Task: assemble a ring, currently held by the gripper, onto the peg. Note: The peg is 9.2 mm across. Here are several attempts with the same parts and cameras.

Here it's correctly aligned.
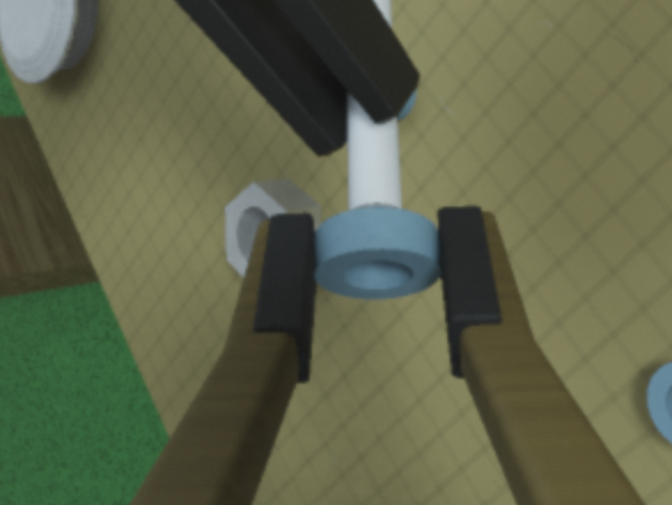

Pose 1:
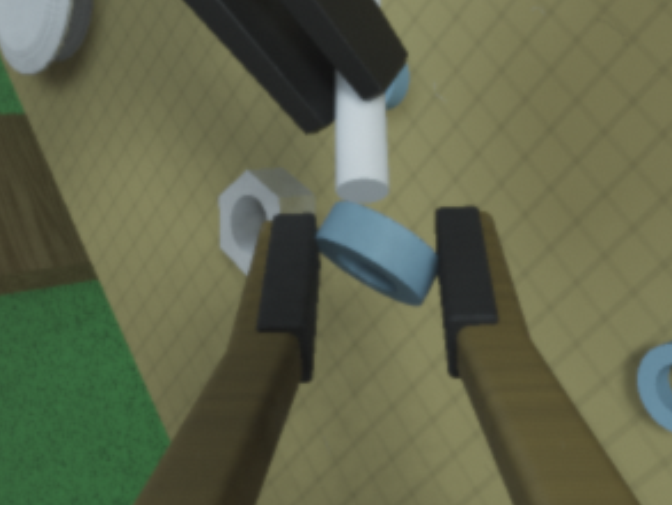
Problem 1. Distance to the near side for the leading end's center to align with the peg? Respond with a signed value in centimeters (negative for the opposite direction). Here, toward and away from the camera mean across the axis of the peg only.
0.2
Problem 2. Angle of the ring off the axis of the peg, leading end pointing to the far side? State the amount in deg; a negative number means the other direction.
-9
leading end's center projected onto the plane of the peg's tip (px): (386, 195)
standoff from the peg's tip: 0.7 cm

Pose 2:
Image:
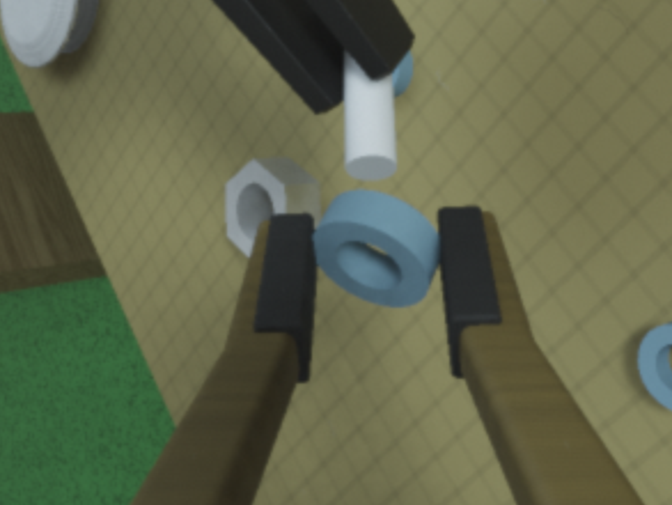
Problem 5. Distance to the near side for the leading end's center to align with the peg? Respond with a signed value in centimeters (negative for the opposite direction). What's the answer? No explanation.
0.0
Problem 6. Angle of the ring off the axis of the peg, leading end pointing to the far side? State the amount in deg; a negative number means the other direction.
13
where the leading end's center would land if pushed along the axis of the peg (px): (382, 168)
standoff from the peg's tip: 1.3 cm

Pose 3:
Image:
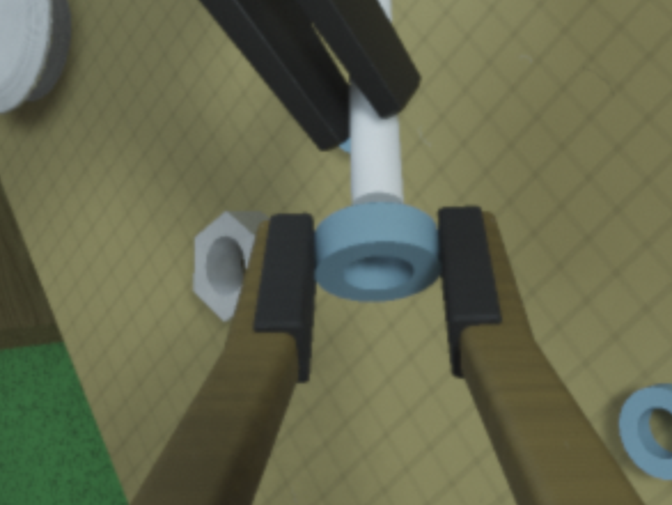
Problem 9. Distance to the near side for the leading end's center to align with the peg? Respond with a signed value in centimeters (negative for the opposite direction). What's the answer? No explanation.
-0.2
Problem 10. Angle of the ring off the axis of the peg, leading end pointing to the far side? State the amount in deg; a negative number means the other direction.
0
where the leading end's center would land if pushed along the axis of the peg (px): (374, 200)
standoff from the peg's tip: 0.7 cm

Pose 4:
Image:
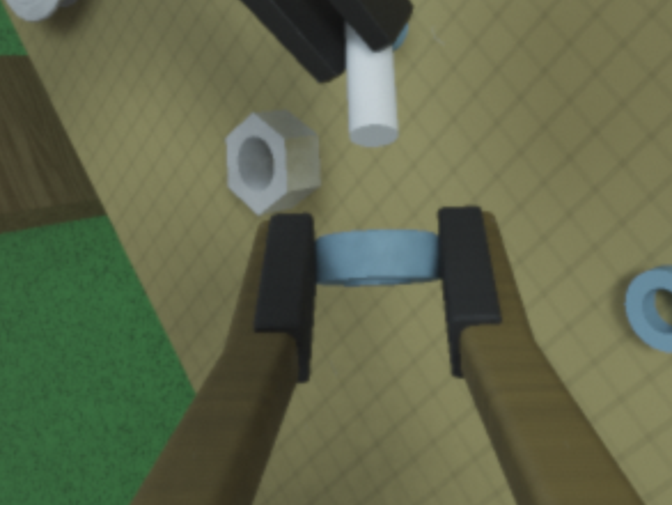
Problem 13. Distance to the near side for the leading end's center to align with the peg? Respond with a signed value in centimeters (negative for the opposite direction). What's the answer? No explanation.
-0.5
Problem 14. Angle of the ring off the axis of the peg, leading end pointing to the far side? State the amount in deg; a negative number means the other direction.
-14
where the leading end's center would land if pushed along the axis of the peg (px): (370, 124)
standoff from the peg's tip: 2.2 cm

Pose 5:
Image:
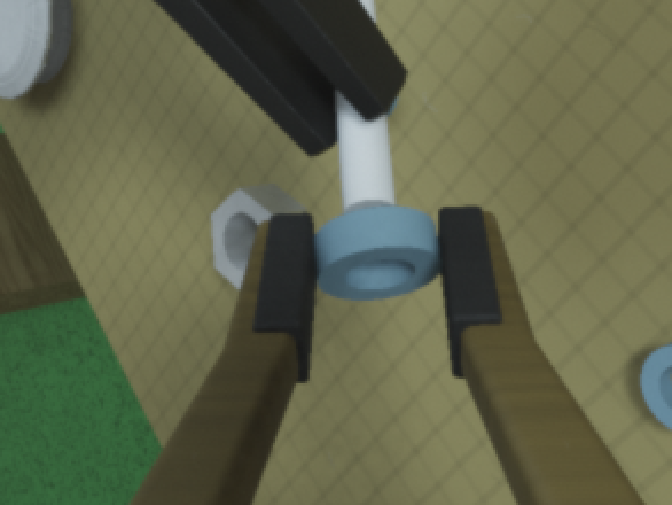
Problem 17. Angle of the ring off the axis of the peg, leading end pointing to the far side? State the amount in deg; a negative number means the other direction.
0
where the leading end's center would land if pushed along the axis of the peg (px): (372, 211)
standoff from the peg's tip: 0.4 cm

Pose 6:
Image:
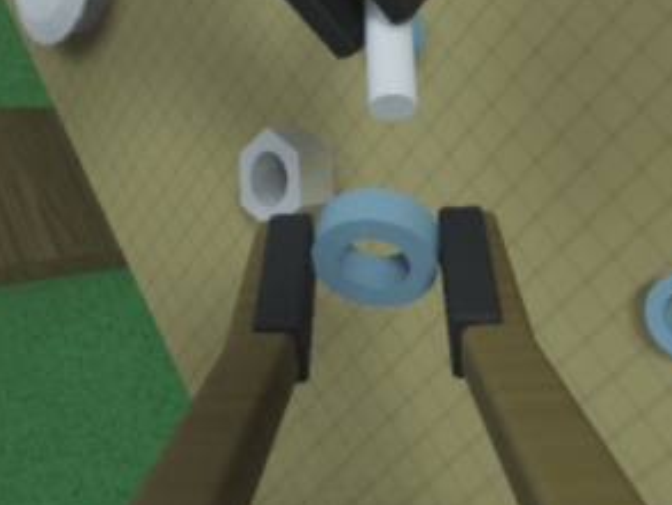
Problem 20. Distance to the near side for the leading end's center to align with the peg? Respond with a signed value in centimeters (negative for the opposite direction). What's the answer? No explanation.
0.0
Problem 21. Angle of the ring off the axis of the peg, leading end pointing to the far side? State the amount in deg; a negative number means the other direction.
18
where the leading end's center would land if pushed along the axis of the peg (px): (374, 108)
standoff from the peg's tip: 2.5 cm

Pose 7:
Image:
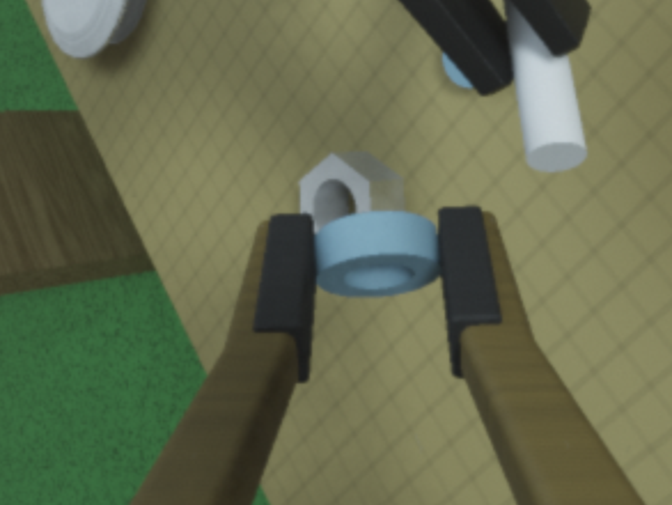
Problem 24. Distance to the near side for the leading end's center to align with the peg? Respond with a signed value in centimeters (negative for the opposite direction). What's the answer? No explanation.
1.6
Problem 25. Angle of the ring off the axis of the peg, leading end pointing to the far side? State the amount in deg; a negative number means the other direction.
-4
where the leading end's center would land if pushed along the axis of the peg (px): (374, 218)
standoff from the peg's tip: 0.3 cm
